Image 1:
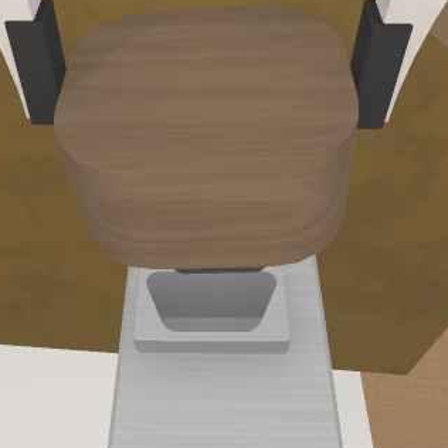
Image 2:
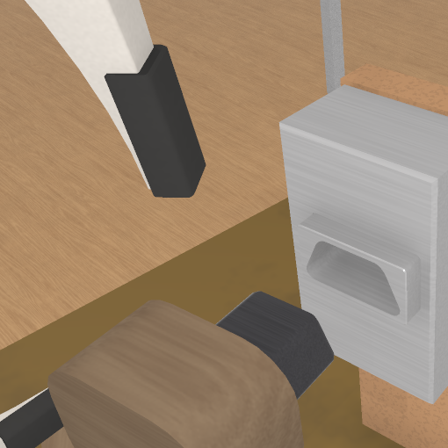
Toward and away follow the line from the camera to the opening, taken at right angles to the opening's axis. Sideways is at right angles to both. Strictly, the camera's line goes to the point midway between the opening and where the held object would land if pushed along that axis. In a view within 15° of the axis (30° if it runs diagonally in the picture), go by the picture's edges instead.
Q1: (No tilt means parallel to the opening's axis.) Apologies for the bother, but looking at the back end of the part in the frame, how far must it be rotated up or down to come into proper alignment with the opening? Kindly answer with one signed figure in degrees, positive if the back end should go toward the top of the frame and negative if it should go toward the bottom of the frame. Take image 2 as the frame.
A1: +2°

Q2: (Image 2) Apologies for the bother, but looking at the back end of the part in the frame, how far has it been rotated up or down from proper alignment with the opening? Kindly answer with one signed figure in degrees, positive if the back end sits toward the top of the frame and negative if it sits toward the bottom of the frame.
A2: -2°

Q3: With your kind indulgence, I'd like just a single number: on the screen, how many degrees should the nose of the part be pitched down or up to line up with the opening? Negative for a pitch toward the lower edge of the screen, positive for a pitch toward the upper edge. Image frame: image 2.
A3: -2°

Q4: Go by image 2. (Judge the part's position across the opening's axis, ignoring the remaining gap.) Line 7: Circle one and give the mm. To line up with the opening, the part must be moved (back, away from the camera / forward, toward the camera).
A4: Forward, toward the camera, 1.3 mm

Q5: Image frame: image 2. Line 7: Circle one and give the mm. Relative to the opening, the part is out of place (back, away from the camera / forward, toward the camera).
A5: Back, away from the camera, 1.3 mm

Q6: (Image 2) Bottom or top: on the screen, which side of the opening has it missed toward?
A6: top

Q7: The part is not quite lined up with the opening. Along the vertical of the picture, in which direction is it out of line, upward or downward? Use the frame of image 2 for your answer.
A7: Upward

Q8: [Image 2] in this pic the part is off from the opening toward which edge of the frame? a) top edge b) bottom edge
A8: a
